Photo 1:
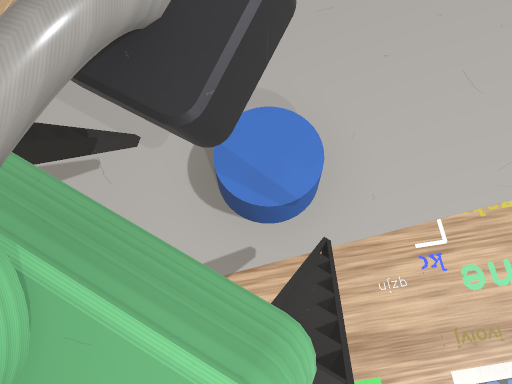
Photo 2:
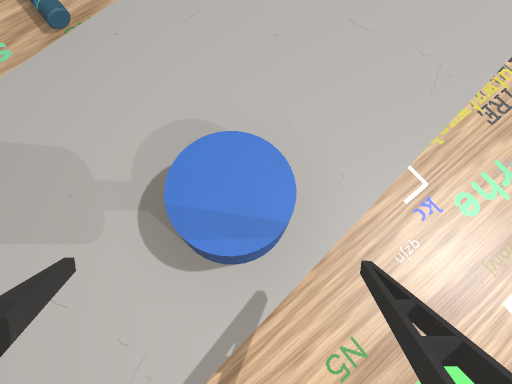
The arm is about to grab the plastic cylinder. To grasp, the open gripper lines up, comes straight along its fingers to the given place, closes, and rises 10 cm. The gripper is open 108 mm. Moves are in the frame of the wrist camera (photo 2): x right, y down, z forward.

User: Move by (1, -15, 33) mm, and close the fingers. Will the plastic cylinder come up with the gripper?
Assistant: No.
